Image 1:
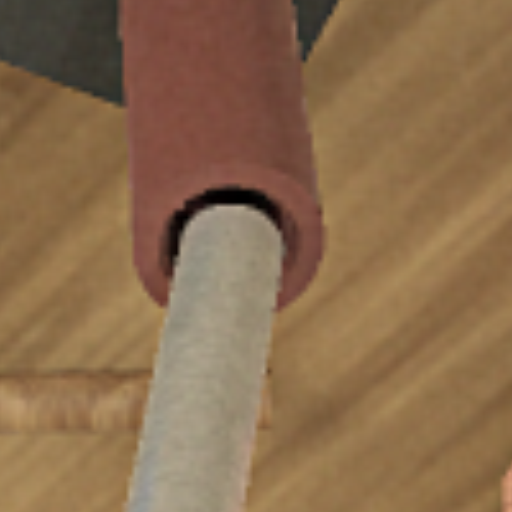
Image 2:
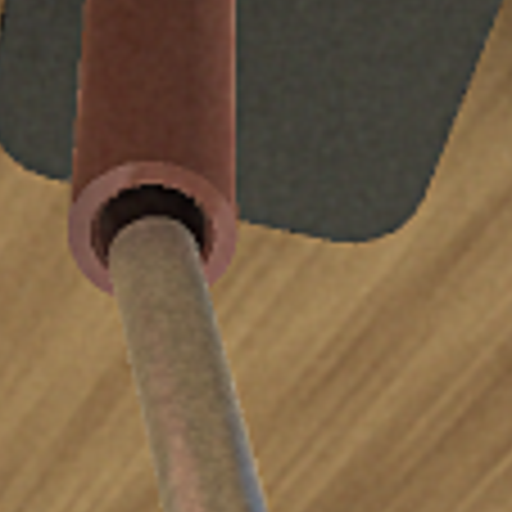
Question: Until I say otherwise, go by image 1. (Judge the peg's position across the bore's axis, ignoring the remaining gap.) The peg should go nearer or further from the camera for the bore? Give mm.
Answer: Further, 1 mm.
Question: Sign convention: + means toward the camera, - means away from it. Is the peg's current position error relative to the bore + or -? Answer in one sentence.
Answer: The error is +.
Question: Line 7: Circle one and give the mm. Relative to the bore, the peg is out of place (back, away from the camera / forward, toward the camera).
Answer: Forward, toward the camera, 1 mm
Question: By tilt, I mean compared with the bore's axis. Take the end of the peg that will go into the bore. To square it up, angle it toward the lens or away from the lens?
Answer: Toward the lens
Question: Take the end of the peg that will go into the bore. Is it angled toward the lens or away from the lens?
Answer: Away from the lens
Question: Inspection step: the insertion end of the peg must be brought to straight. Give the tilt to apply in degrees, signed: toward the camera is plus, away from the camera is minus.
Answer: 2°
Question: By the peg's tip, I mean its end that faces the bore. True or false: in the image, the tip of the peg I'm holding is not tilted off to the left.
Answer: True
